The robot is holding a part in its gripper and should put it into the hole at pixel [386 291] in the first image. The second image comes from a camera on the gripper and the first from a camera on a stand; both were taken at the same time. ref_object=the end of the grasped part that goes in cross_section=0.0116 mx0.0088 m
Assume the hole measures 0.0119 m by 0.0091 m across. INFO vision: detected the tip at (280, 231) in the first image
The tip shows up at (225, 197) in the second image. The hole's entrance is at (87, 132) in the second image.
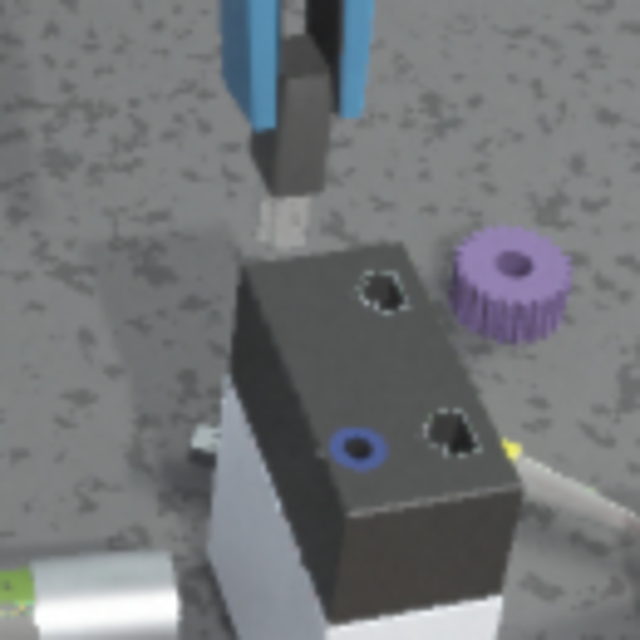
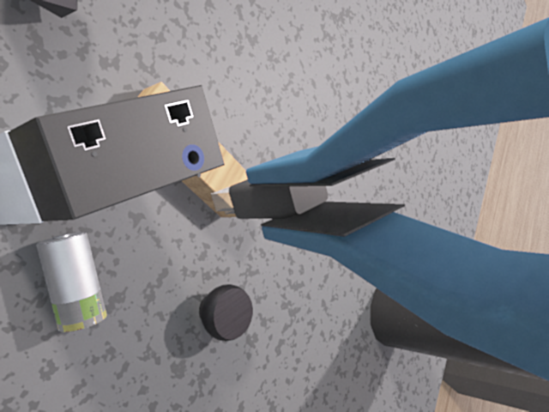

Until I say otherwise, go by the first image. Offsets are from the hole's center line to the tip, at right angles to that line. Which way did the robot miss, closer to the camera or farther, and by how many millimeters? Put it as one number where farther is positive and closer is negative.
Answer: -34.1 mm
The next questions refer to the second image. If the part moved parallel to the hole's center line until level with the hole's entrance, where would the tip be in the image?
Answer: (162, 202)
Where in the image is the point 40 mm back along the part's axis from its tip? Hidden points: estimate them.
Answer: (301, 192)
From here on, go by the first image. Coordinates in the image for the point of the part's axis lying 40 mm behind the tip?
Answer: (296, 70)
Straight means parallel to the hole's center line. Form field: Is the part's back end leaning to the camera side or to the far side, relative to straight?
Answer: The back end leans 4° to the far side.
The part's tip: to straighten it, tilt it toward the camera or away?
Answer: Away, by 4°.
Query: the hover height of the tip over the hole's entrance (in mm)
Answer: 44.3 mm
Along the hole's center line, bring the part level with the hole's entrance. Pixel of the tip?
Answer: (262, 382)
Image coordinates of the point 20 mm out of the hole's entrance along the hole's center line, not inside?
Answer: (396, 226)
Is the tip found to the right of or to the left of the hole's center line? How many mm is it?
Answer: left, 24.3 mm
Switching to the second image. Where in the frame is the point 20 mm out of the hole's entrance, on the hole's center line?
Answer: (110, 124)
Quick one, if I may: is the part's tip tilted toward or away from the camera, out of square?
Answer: Away
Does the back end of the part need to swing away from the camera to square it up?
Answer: Yes
